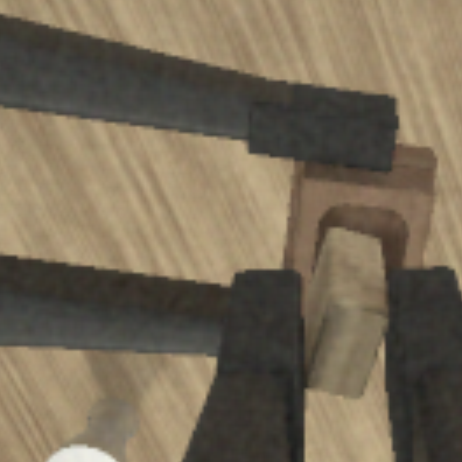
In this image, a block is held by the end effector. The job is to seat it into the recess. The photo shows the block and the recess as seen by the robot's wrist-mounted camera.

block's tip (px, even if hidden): [342, 272]
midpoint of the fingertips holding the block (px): [344, 333]
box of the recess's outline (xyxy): [309, 204, 408, 319]
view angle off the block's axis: 25°
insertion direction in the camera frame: [-0.01, -0.42, 0.91]
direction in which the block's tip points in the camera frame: [-0.01, -0.42, 0.91]
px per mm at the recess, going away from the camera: 5.0
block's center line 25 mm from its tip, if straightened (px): [346, 349]
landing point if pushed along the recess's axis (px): [339, 224]

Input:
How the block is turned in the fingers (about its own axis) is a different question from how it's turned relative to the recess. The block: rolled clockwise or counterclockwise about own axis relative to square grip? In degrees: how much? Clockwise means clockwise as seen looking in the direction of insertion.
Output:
clockwise, 17°

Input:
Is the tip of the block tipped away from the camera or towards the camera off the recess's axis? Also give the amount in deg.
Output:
0°

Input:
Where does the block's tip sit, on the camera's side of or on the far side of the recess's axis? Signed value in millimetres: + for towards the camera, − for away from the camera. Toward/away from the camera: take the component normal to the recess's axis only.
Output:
7.9

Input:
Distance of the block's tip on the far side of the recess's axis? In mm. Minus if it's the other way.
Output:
-7.9

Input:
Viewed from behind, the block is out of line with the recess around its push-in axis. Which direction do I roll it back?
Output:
Counterclockwise

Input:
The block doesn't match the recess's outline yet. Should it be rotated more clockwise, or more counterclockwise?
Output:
It should be rotated more counterclockwise.
